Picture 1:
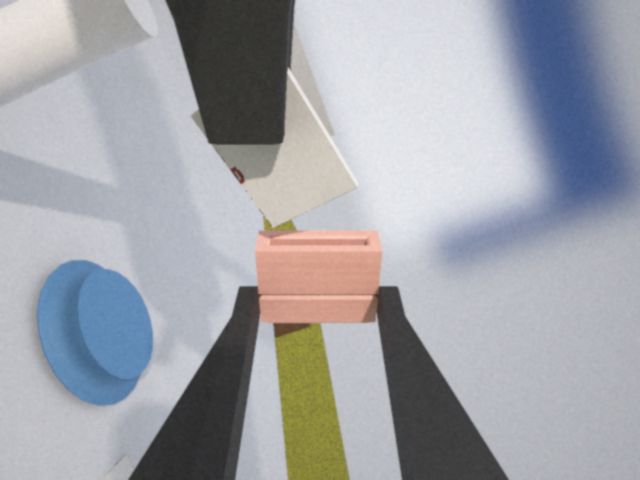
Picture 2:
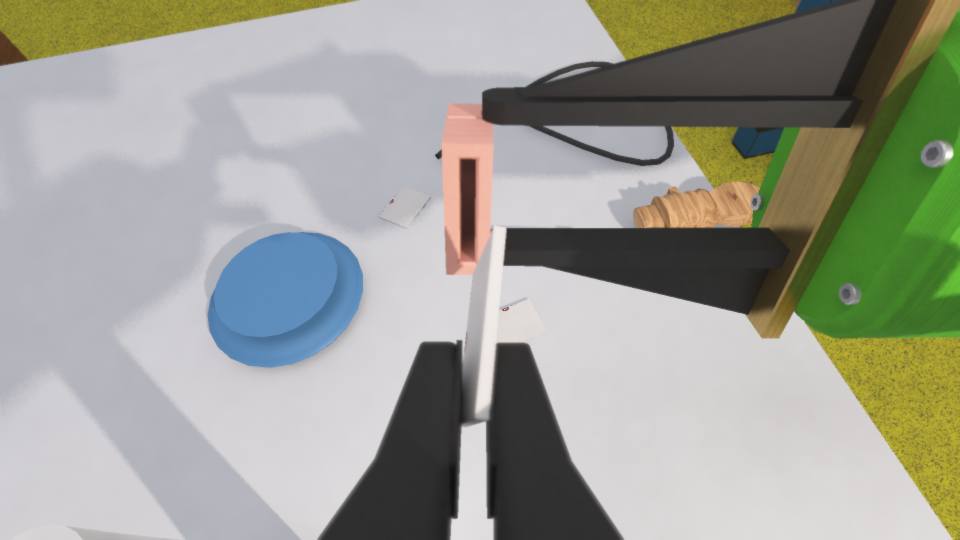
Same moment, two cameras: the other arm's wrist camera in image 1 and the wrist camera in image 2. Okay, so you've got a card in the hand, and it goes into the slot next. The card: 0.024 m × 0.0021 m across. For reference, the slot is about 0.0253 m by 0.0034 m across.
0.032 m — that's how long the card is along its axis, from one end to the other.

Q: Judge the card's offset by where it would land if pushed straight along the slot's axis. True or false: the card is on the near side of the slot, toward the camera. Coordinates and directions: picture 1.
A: True

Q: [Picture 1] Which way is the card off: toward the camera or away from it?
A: Toward the camera, 4.2 mm.

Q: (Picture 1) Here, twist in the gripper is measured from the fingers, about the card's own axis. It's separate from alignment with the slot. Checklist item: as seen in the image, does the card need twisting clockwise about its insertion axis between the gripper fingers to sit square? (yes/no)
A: No

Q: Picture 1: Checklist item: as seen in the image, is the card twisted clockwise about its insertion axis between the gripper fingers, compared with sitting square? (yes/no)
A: Yes

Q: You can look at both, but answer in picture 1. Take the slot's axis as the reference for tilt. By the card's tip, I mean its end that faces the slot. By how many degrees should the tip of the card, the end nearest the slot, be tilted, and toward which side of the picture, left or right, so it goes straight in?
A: 32° to the left

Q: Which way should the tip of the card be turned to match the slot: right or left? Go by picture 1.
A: Left

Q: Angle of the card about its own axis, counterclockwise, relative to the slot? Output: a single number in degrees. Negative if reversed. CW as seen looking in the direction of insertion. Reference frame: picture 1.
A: -10

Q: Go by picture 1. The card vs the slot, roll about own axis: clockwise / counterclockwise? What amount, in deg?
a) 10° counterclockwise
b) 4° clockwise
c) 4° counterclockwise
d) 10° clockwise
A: d

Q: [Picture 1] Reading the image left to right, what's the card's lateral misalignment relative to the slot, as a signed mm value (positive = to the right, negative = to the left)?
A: -1.0 mm

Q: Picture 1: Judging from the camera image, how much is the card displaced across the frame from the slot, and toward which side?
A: 1.0 mm toward the left

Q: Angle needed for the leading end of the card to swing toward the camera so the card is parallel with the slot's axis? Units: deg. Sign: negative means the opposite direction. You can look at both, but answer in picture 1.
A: -6

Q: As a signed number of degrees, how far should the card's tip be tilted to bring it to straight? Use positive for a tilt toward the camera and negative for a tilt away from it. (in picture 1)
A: -6°

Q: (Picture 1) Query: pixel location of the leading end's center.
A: (314, 207)

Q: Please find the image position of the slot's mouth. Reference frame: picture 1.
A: (318, 240)

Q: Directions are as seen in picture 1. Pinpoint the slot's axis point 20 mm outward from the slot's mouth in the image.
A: (318, 168)

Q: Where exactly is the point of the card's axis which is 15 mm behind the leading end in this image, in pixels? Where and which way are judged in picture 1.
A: (278, 154)

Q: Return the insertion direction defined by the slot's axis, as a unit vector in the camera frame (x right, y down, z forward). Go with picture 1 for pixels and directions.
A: [0.00, 0.84, 0.55]

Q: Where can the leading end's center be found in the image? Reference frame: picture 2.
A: (487, 252)

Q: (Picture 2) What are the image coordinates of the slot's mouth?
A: (467, 215)

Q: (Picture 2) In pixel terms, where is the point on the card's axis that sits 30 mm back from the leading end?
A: (471, 411)

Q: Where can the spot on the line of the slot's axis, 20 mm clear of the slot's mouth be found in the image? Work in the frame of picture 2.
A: (464, 272)

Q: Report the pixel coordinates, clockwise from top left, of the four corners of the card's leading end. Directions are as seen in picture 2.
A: (494, 224), (506, 226), (482, 273), (473, 272)

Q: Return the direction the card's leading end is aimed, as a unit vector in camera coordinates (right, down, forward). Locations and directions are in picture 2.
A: [0.10, -0.93, 0.36]

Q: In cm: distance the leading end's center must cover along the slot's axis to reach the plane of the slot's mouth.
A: 1.21 cm

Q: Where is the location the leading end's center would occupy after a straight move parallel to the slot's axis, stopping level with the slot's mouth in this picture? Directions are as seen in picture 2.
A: (487, 220)

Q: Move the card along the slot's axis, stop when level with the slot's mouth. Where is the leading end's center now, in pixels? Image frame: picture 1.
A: (314, 249)

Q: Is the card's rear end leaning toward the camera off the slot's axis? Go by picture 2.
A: no

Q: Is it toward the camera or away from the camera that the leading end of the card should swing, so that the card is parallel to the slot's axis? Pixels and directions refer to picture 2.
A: away
